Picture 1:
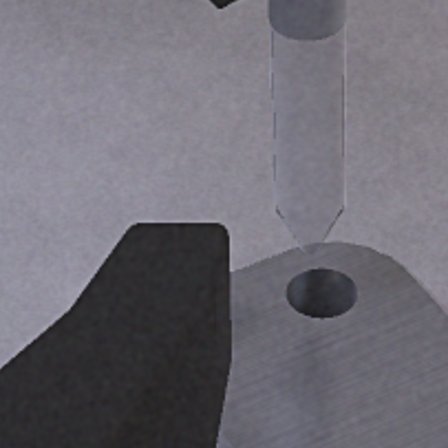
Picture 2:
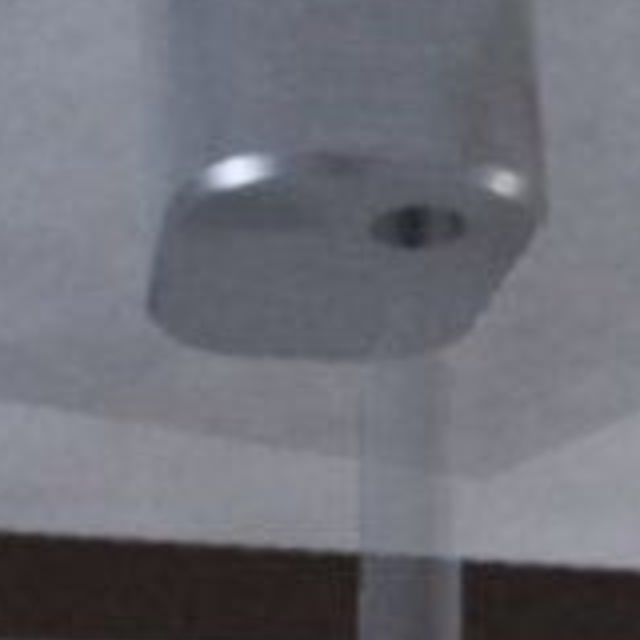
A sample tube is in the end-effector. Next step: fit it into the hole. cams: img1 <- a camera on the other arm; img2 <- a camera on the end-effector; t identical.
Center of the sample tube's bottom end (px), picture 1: (310, 247)
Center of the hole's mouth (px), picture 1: (321, 293)
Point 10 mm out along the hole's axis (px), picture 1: (322, 233)
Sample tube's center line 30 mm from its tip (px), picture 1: (308, 58)
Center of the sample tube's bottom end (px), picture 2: (409, 303)
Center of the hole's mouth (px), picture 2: (418, 227)
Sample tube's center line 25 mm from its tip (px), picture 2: (409, 570)
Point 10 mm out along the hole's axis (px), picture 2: (423, 329)
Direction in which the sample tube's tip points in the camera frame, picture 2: [0.00, -0.99, 0.16]
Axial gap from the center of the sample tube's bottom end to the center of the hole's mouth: 7.8 mm
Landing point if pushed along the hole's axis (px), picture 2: (405, 223)
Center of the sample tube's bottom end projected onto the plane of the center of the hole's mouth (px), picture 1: (309, 293)
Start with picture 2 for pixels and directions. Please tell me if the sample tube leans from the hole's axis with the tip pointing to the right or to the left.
Right
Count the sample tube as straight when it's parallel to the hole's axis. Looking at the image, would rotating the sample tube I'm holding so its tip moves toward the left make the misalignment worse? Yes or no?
No
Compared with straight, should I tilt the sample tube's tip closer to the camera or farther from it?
Farther from the camera.
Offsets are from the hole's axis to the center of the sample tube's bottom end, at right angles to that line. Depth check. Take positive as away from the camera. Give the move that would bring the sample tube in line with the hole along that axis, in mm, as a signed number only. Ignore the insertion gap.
+1.0
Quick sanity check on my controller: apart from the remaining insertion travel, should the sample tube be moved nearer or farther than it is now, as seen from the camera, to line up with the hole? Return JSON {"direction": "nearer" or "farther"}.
{"direction": "farther"}
